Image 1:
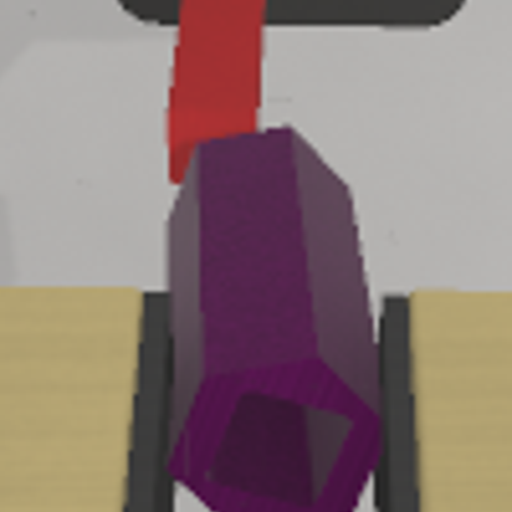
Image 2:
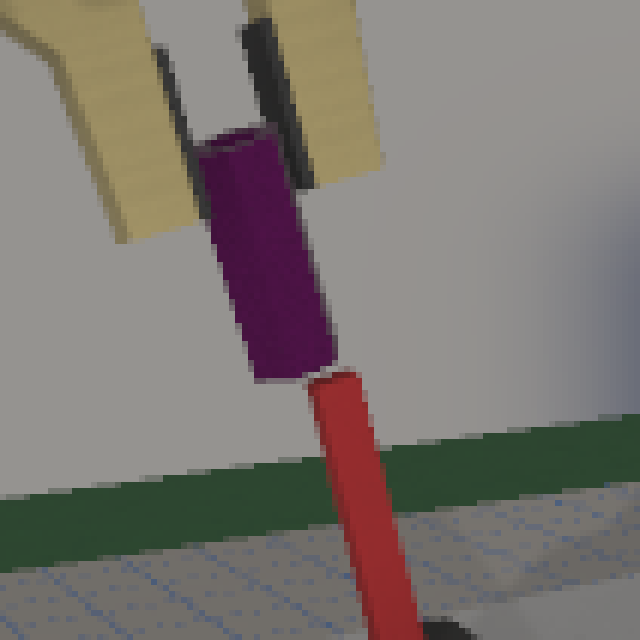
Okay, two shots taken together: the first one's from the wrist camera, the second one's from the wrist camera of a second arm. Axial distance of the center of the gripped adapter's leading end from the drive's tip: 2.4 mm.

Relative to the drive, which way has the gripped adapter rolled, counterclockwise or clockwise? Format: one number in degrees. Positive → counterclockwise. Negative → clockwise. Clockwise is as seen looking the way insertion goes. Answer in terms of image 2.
-19.8

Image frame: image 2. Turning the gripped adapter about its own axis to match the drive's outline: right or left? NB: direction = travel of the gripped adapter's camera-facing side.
right

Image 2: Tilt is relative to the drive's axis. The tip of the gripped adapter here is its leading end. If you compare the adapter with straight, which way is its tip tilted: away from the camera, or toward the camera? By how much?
Away from the camera, 7.4 degrees

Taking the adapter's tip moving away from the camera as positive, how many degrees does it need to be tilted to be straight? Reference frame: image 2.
-7.4°

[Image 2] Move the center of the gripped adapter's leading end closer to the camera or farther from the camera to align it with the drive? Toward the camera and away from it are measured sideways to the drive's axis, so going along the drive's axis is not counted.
closer

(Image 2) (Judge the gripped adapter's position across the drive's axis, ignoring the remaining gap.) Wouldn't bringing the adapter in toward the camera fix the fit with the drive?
Yes
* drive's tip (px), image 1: (211, 147)
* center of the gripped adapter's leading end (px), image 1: (258, 203)
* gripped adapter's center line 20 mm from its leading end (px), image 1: (270, 348)
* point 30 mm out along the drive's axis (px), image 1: (189, 418)
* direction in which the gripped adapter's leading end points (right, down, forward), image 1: [-0.06, -0.54, 0.84]
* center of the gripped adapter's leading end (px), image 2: (298, 364)
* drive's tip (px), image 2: (331, 377)
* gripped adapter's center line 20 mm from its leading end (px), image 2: (256, 223)
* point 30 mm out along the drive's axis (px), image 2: (276, 154)
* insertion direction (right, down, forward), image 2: [0.24, 0.92, 0.30]
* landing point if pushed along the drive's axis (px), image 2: (302, 382)
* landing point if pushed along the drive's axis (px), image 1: (259, 184)
